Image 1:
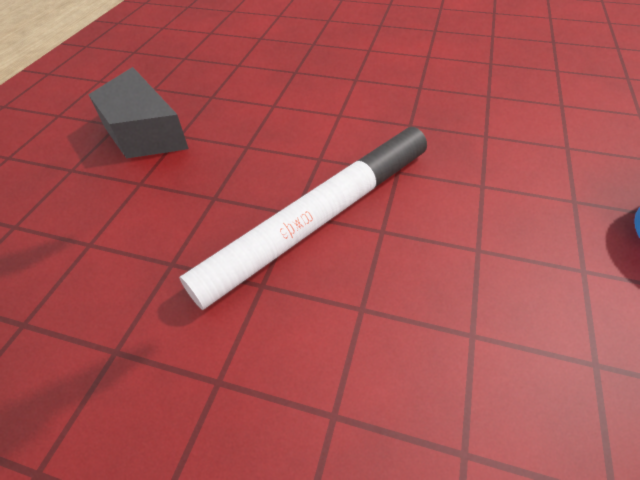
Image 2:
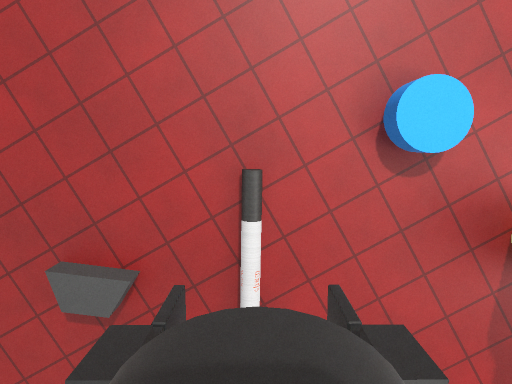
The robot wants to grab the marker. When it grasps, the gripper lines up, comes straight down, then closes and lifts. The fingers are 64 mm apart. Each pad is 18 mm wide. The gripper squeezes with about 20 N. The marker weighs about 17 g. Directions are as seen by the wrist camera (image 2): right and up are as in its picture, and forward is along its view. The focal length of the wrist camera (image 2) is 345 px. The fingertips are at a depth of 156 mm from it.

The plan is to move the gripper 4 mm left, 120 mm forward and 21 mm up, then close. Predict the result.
It's held firmly, and lifts cleanly.
